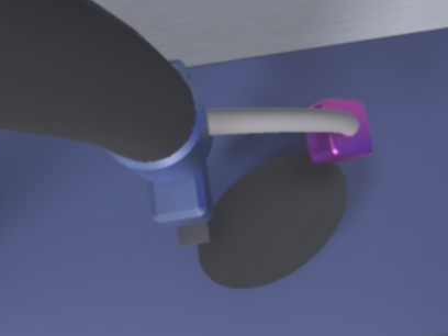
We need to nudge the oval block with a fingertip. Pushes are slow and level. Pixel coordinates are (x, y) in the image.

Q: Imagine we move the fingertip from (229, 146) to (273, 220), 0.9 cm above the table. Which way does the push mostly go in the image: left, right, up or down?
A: down

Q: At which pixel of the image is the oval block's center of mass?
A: (272, 221)

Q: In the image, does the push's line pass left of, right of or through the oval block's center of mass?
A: Through it

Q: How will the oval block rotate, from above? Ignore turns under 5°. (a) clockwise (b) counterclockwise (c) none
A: c
